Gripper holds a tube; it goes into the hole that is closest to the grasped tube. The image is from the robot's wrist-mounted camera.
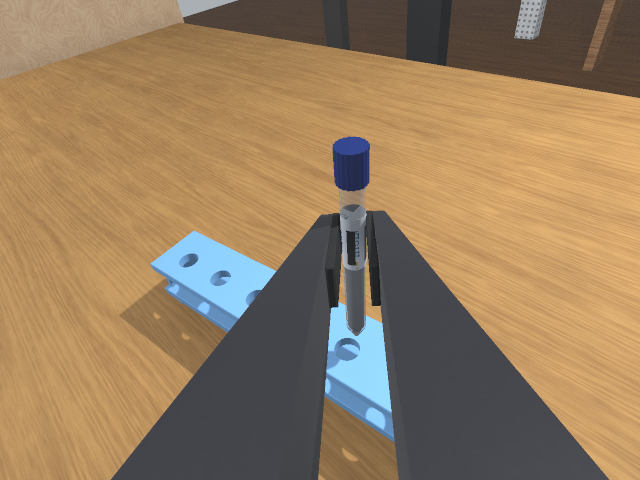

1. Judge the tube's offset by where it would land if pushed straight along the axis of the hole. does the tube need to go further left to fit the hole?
yes

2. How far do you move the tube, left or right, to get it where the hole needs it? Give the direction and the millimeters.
5.1 mm left

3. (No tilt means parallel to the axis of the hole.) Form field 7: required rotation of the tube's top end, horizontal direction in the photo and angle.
Left, 2°
